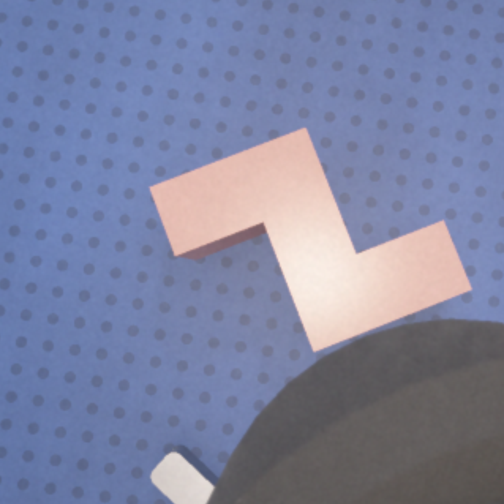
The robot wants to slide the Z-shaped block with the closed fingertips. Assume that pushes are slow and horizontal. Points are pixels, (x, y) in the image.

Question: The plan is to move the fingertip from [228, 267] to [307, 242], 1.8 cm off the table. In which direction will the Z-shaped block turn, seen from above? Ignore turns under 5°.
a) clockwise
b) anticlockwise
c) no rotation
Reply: c
